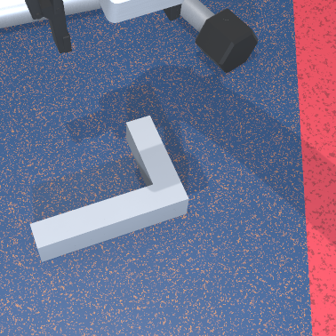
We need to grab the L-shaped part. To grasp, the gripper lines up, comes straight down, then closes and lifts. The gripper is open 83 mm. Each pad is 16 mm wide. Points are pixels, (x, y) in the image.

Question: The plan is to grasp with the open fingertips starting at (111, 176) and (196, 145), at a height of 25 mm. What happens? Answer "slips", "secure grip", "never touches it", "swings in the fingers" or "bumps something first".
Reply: secure grip
